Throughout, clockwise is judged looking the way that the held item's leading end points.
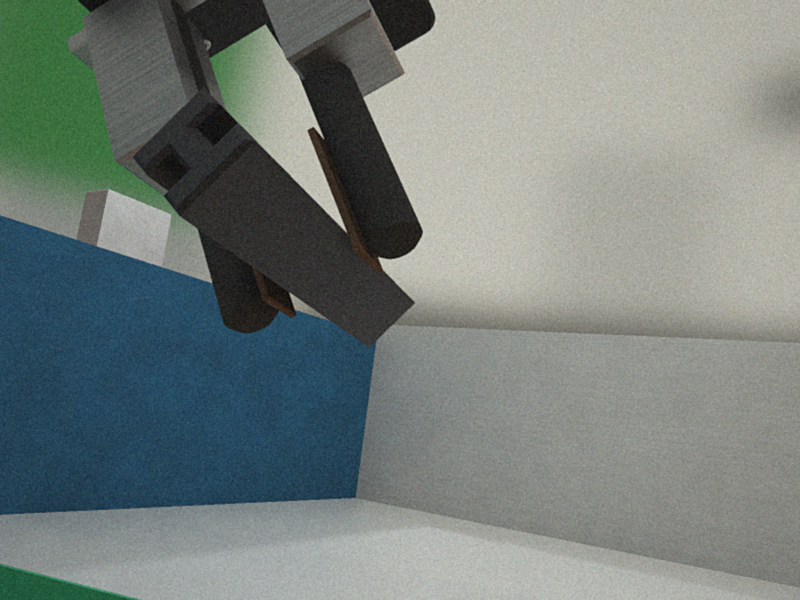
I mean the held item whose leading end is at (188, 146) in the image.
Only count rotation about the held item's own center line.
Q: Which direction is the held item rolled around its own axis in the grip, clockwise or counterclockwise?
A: clockwise
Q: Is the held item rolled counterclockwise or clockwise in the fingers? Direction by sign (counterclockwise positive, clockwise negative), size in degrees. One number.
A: -19
